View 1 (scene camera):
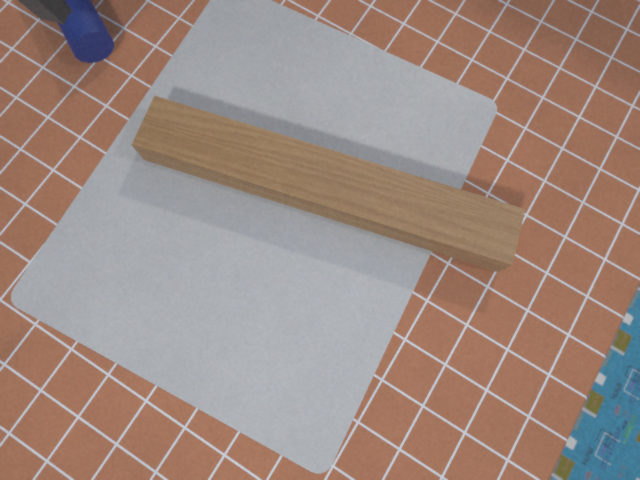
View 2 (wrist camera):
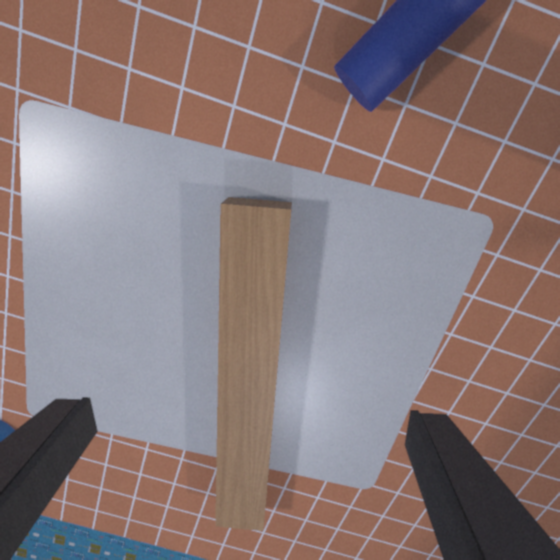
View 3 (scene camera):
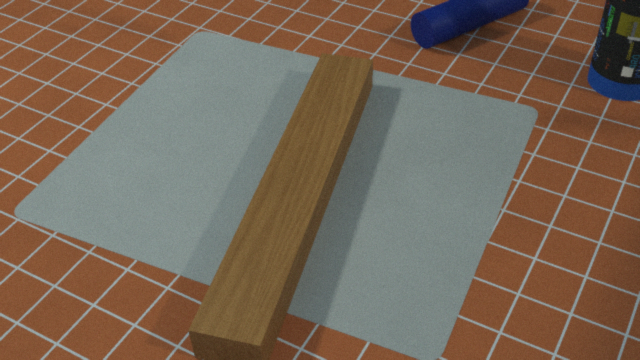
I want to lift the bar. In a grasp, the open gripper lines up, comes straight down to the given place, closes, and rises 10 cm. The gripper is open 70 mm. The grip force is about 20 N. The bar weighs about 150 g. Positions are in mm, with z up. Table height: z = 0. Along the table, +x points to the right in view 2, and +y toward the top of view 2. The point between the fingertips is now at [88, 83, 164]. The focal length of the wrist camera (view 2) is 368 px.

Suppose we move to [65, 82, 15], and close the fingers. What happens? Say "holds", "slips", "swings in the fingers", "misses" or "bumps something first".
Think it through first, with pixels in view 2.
Open fingertips: [185, 242] and [300, 244]
Their height above the table: 15 mm
Way in: clear.
The fingers overlap it by 9 mm from their tips.
Width at the pads: 39 mm
Once gripped, the pads press on it head-on.
Weight: about 150 g
Center of mass: [248, 387], 108 mm horizontally from the middle of where it's gripped
The pads can hold that.
Answer: holds

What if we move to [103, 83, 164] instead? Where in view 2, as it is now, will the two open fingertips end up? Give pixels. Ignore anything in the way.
[160, 416] and [476, 429]

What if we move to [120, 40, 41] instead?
[272, 324] and [395, 328]

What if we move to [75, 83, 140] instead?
[93, 354] and [335, 362]

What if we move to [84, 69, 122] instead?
[154, 361] and [356, 368]

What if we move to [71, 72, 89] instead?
[149, 310] and [312, 315]

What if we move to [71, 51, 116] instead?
[129, 390] and [313, 397]
